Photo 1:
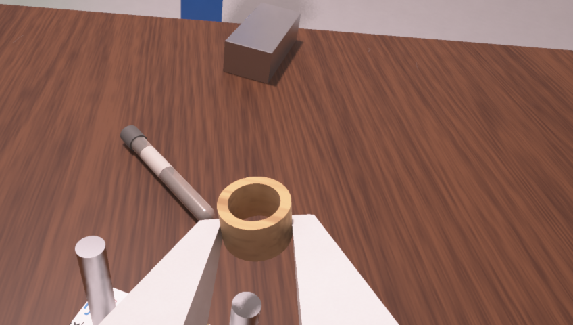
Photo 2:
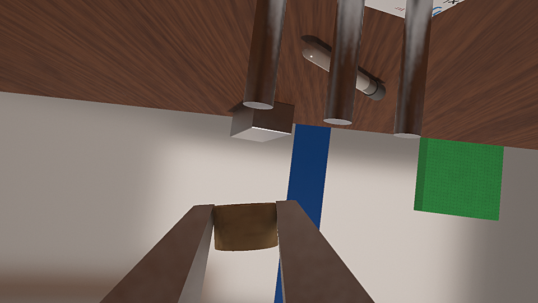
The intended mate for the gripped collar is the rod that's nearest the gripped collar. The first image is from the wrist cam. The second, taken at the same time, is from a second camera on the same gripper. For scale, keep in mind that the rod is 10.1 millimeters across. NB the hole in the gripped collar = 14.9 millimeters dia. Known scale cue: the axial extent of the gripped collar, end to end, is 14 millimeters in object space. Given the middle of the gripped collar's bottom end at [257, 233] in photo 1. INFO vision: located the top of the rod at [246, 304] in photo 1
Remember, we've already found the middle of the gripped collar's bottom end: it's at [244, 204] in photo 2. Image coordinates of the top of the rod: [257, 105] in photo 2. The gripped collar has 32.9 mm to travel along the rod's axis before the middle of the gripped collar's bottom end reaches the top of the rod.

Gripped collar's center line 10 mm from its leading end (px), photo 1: [255, 210]
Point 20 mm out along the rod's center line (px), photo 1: [252, 268]
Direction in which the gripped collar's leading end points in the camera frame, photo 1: [0.03, 0.76, 0.65]
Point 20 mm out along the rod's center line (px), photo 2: [250, 165]
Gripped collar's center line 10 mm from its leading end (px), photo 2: [246, 234]
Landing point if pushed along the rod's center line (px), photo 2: [257, 107]
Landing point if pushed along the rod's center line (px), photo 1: [247, 296]
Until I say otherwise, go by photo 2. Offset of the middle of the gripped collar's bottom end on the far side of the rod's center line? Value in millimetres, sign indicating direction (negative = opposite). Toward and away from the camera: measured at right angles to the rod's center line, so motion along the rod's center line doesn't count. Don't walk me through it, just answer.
3
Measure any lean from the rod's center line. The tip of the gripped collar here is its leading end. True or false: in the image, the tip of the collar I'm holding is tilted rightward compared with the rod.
False
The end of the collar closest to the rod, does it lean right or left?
It leans left.
